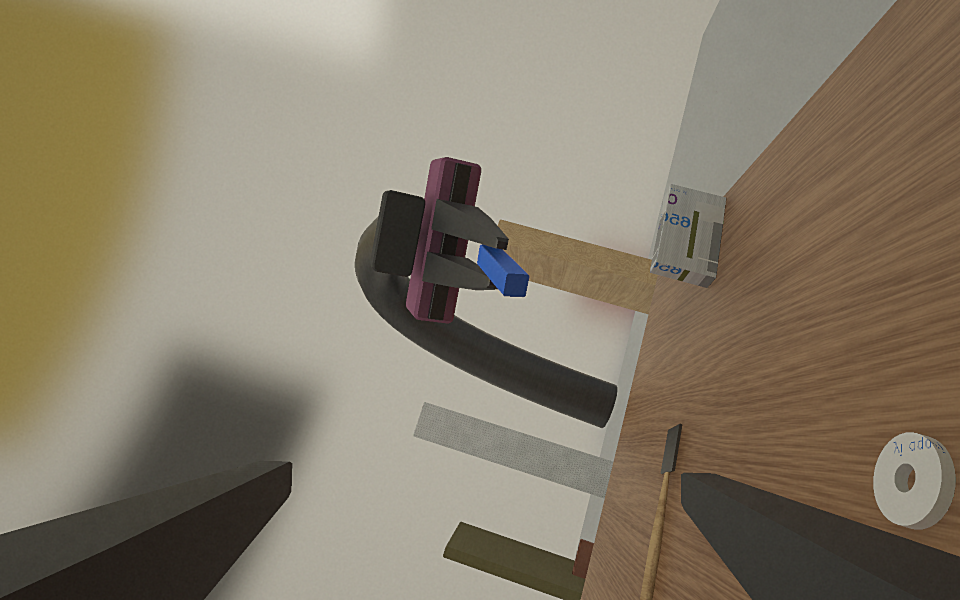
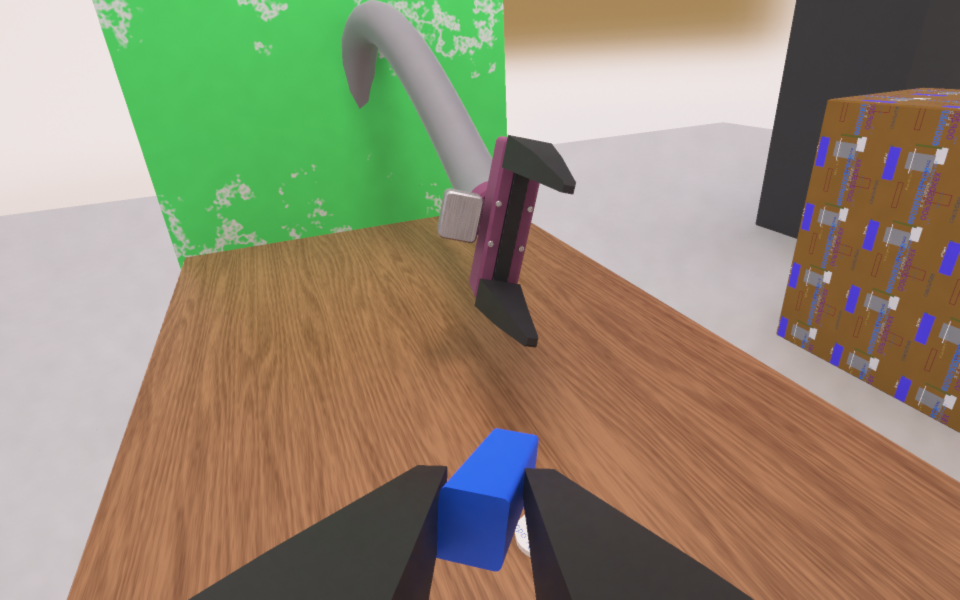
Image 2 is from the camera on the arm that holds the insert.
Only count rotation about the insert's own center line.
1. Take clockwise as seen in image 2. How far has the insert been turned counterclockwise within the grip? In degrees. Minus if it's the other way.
-6

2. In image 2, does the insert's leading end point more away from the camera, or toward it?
Away

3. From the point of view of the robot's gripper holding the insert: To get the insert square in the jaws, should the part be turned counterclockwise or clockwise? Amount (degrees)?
6° counterclockwise

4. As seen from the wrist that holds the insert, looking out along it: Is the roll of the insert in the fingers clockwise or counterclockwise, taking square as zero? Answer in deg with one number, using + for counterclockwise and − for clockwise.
-6
